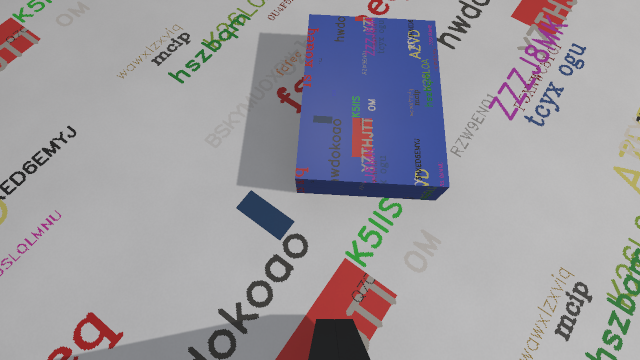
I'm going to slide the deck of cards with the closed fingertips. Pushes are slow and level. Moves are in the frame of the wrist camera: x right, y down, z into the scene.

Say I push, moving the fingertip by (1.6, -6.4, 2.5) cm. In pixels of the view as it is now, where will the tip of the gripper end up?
(368, 161)

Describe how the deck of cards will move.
It slides along with almost no turn.
